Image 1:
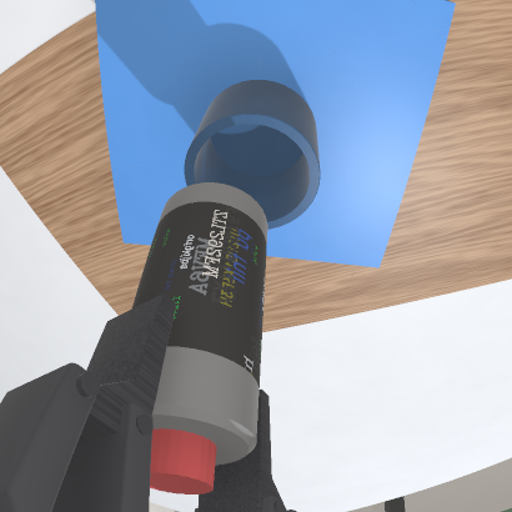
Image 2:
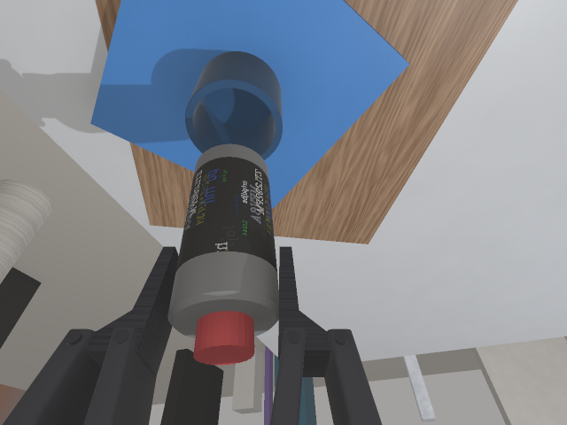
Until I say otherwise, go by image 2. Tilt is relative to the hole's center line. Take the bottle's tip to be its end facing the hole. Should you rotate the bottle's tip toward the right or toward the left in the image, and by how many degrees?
Toward the right, 4°
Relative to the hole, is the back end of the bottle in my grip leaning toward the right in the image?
Yes
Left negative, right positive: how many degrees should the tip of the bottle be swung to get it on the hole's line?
4°
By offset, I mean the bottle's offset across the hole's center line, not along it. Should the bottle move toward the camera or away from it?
toward
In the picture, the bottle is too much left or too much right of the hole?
Too much right
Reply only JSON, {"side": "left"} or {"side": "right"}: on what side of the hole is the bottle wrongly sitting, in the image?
{"side": "right"}
